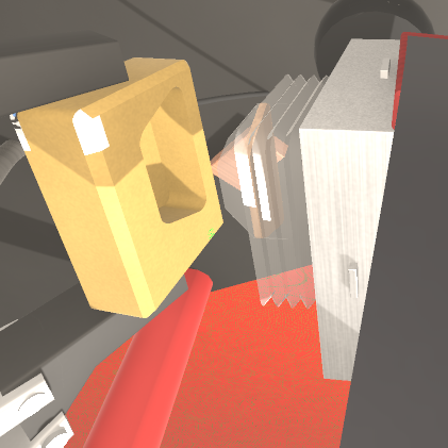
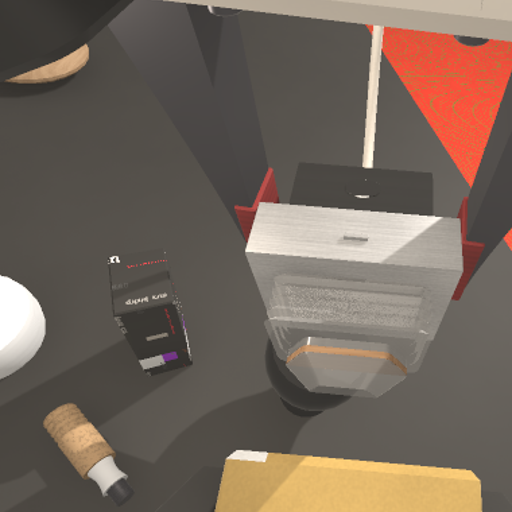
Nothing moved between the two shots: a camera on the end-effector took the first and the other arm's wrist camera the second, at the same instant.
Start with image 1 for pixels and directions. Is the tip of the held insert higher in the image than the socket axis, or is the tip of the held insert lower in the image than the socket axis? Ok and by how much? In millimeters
2.1 mm lower
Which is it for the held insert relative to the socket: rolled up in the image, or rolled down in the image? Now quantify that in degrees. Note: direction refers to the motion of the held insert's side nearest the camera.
0.2° up
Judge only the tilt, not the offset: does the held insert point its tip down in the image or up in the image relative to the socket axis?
down
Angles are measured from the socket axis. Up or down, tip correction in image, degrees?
Up 2.9°
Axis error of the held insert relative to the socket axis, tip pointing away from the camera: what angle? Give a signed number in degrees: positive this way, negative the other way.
-4.3
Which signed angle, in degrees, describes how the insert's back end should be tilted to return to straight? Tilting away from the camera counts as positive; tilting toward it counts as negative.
-4.3°
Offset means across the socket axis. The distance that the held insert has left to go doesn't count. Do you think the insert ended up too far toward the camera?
Yes
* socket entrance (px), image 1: (174, 164)
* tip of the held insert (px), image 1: (228, 179)
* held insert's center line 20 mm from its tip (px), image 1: (308, 182)
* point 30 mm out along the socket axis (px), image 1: (283, 175)
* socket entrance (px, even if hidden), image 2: (336, 460)
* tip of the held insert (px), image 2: (343, 391)
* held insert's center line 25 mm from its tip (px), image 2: (352, 309)
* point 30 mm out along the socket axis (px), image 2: (347, 348)
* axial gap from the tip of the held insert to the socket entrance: 17.1 mm
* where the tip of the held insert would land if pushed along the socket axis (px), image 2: (336, 460)
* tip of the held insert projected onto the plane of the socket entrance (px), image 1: (166, 172)
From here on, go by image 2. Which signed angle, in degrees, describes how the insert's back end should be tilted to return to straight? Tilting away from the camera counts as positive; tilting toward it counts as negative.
-5.2°
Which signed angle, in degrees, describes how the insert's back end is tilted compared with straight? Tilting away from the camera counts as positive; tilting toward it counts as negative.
+5.2°
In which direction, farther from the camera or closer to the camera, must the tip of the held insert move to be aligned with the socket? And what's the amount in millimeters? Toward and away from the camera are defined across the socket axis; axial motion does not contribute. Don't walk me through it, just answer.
3.2 mm farther
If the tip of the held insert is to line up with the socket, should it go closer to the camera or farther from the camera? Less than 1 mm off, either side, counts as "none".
farther
